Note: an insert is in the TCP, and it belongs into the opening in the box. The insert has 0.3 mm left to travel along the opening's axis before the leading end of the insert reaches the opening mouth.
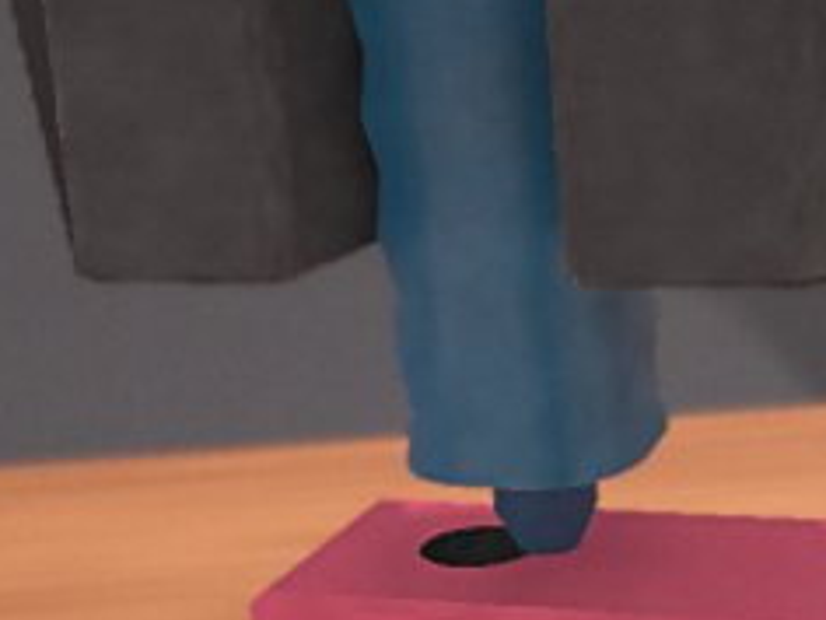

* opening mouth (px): [479, 545]
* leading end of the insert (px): [551, 543]
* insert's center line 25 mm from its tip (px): [495, 27]
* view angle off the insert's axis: 67°
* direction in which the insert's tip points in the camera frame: [0.09, 0.95, 0.30]
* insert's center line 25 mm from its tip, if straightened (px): [514, 22]
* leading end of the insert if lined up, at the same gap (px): [479, 540]
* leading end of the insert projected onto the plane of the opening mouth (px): [551, 548]
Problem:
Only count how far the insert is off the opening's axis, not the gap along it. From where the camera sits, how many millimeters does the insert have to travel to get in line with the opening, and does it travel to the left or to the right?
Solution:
3.5 mm, to the left
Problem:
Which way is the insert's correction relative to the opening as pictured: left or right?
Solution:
Left
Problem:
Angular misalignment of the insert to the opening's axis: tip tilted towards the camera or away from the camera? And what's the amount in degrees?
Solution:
away, 3°
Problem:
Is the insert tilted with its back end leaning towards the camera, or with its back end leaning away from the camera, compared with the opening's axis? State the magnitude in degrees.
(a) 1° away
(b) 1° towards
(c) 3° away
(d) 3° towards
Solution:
d
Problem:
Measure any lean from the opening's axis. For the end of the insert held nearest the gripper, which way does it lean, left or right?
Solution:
left
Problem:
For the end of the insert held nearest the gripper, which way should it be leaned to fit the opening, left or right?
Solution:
right
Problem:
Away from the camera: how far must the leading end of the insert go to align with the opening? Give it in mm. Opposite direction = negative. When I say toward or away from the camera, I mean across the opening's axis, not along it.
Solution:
+1.1
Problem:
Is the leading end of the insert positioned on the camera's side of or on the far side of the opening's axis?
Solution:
camera's side
